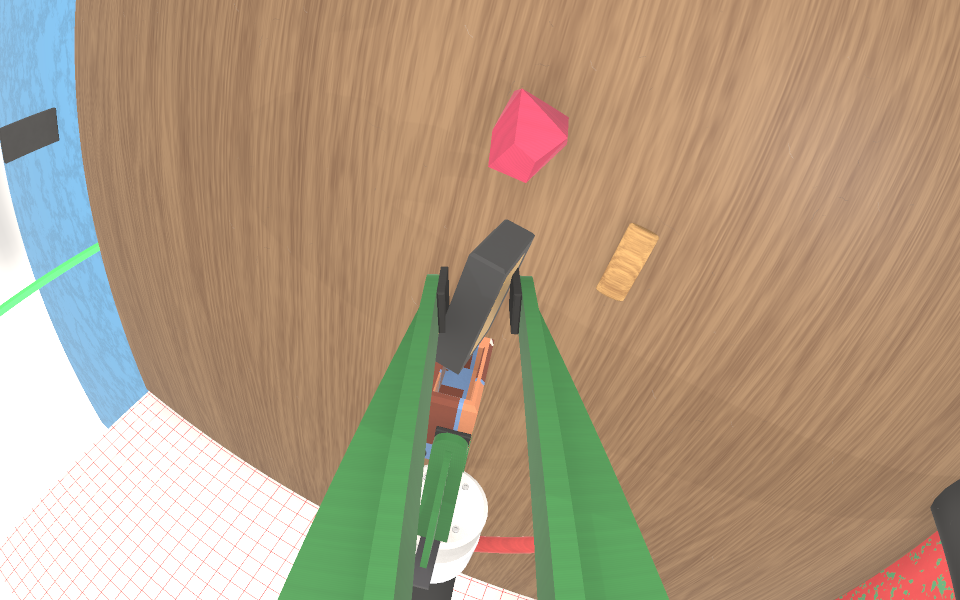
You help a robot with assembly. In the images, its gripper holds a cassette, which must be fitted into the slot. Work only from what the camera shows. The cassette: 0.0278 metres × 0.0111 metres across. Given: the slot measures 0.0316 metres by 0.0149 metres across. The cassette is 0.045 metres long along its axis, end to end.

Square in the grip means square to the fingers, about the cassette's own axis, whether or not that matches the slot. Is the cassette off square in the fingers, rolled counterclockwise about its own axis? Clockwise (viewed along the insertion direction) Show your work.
Across its tip, its midline runs from (449,337) to (472,350)
Square in the fingers, that would run from (448,341) to (473,347)
So it's rolled about 24° clockwise
Answer: No
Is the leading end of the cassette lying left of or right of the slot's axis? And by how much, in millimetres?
1.6 mm left
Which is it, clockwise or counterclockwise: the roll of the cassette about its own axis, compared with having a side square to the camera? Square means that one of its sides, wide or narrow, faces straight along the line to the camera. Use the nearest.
Clockwise
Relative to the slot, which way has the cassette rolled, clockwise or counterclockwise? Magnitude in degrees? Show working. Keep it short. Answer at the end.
Across its tip, its midline runs from (449,337) to (472,350)
Matched to the slot, that would run from (448,339) to (473,348)
So it's rolled about 14° clockwise
Answer: 14° clockwise
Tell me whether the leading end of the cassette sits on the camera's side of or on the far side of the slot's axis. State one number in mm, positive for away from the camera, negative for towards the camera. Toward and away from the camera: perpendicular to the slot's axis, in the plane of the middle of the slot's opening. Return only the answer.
-17.3
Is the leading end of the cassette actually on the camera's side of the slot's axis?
Yes
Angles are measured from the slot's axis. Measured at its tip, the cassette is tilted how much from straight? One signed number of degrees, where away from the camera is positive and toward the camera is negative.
+2°
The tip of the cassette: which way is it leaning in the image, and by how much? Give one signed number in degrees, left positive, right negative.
9°
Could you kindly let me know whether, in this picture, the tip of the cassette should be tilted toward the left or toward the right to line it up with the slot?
The tip should be tilted toward the right.
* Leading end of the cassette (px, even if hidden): (460,344)
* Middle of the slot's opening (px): (460,367)
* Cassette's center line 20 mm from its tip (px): (478,303)
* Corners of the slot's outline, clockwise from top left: (452,339), (483,347), (470,399), (434,390)
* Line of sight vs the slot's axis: 43°
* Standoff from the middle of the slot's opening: 30.5 mm
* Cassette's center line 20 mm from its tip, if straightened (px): (469,300)
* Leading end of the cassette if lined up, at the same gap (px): (471,314)
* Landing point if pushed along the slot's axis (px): (451,397)
